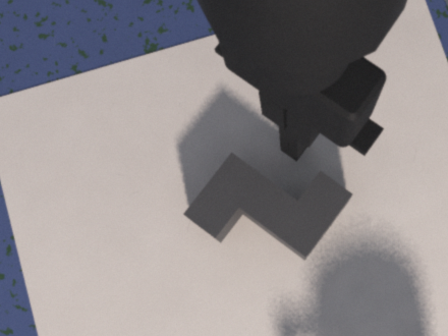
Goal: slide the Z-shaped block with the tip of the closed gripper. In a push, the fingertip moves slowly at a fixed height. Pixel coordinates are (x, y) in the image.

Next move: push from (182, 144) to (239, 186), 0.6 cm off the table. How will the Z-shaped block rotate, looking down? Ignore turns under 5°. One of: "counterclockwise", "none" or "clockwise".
none
